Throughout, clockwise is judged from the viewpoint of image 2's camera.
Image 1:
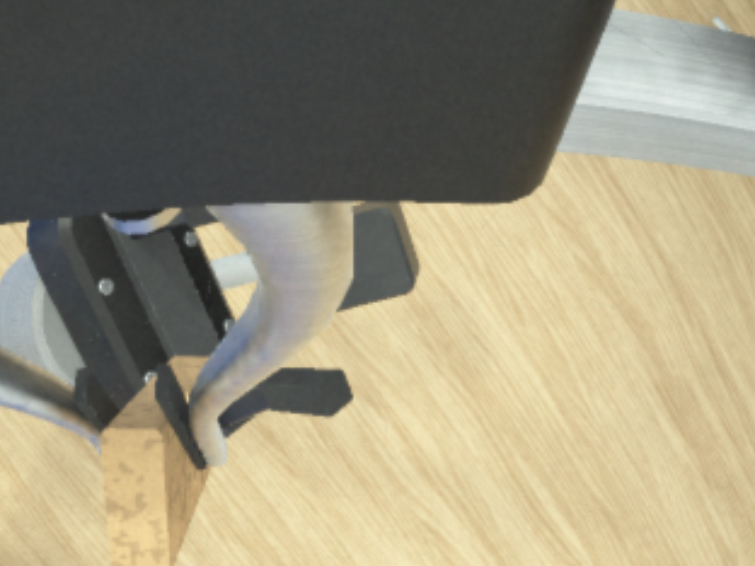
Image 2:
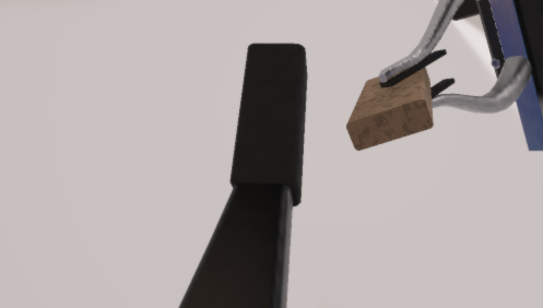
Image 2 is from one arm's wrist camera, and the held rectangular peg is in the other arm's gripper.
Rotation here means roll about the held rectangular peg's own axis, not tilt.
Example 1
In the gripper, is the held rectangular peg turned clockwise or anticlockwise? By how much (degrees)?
anticlockwise, 3°
